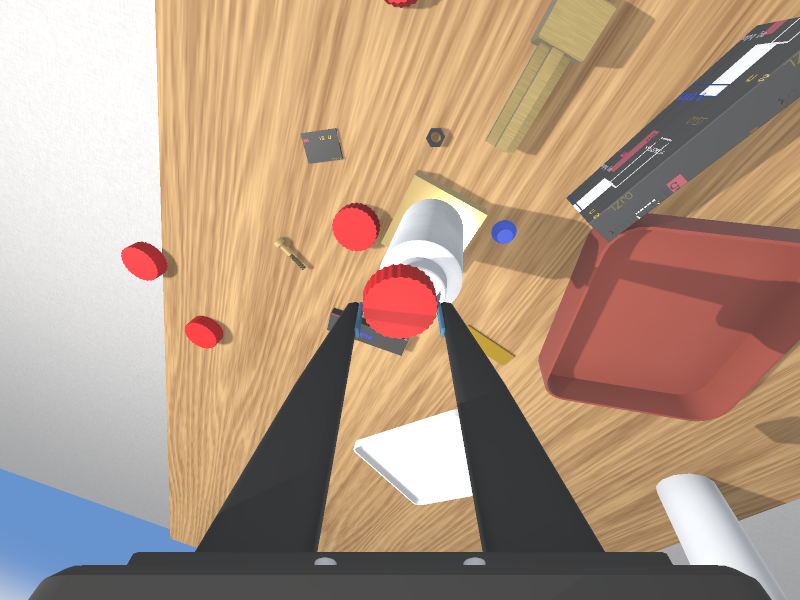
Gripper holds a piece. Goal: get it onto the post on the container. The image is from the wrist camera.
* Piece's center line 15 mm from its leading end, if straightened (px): [395, 309]
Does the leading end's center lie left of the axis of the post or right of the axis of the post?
Left
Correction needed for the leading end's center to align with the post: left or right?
Right
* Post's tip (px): [416, 293]
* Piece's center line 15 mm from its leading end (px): [399, 309]
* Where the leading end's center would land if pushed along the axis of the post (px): [401, 291]
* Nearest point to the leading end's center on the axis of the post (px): [415, 297]
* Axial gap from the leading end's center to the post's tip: 4.8 mm
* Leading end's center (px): [399, 295]
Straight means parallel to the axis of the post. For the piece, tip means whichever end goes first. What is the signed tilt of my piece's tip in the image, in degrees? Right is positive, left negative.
-9°
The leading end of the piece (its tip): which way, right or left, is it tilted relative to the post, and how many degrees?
Left, 9°
